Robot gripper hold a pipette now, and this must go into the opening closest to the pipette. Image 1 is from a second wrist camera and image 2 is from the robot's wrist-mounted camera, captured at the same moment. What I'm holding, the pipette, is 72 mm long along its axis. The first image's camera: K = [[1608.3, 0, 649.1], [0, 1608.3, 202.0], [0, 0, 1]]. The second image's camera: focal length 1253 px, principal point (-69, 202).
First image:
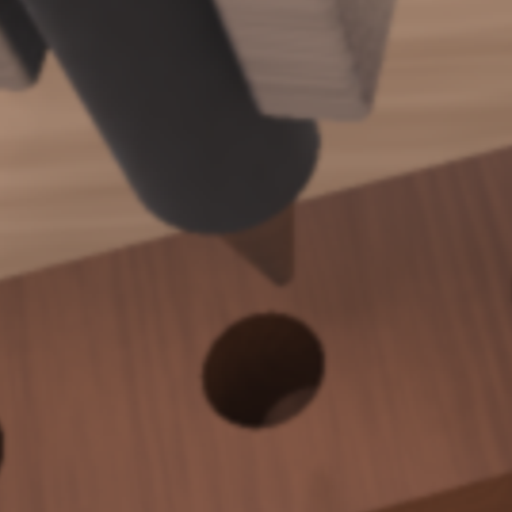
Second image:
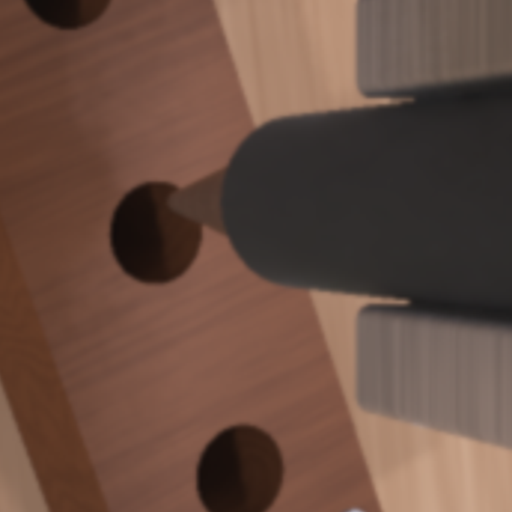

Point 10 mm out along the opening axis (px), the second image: (197, 237)
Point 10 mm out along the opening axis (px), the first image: (239, 334)
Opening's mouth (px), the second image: (156, 232)
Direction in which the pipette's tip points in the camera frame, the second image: [-0.28, 0.00, 0.96]

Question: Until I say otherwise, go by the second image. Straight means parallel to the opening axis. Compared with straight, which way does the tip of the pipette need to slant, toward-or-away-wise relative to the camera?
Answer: Toward the camera
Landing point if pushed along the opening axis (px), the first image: (313, 328)
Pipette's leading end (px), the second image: (177, 201)

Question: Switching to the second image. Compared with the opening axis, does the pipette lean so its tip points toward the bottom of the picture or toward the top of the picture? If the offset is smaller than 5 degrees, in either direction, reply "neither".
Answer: neither
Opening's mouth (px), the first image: (263, 369)

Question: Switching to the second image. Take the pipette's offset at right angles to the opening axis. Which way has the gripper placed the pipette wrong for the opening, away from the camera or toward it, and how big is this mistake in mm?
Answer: Toward the camera, 5 mm.
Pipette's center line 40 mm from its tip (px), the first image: (179, 51)
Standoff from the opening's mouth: 14 mm
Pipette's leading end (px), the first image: (281, 275)
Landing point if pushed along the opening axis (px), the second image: (120, 198)
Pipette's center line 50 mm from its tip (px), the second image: (481, 201)
